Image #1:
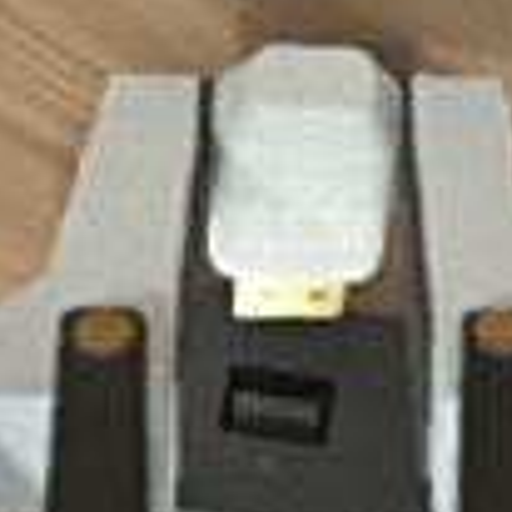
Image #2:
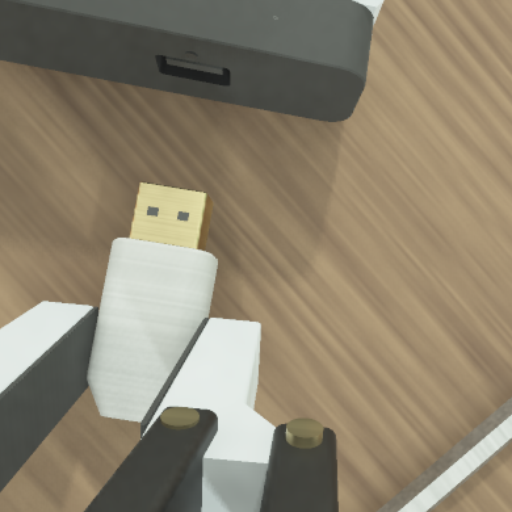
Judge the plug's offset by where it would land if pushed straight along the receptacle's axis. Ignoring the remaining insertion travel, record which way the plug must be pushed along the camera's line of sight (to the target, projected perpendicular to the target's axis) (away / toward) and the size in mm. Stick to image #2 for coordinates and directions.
Toward, 4.5 mm
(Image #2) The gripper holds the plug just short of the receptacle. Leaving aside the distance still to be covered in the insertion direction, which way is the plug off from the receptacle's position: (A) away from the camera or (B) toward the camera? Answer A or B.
A
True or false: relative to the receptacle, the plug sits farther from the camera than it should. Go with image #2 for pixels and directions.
True
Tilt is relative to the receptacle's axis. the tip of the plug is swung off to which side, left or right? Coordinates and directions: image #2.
right
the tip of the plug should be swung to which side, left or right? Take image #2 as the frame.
left
